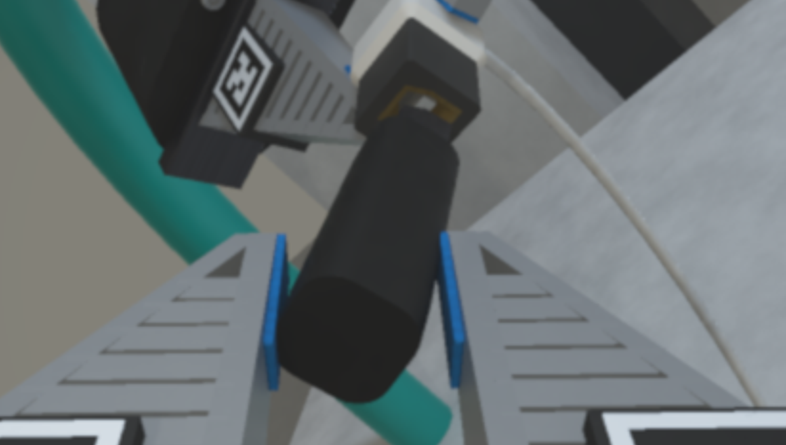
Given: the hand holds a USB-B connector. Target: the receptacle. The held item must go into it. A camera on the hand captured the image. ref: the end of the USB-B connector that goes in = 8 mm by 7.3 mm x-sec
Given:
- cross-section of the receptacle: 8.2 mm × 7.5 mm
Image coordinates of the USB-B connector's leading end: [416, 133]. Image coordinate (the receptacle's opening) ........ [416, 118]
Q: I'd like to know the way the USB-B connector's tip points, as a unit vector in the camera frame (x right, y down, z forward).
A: [0.17, -0.52, 0.84]
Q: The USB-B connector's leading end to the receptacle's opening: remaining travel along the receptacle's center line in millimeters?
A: 3.9 mm
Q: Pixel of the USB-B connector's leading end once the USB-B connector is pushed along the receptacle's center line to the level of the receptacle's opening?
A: [416, 118]
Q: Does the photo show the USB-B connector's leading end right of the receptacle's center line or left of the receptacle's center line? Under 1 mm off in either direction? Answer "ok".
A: ok
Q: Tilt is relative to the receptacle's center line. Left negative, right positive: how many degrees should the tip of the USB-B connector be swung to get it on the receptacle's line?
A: -7.1°
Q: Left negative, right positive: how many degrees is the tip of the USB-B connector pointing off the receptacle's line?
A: 7.1°
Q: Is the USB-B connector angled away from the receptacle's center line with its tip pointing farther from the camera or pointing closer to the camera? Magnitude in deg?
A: farther, 11.3°
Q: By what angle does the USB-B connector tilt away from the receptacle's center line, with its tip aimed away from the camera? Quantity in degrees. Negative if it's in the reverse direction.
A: 11.3
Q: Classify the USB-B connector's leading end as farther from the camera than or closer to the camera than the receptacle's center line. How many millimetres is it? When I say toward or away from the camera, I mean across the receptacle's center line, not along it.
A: 0.0 mm
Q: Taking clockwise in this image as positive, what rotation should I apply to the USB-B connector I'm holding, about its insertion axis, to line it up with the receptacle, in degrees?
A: +7.7°
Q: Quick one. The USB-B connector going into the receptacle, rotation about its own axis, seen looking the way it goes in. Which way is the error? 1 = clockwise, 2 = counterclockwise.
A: 2
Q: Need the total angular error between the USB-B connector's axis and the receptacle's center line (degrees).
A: 13.3°
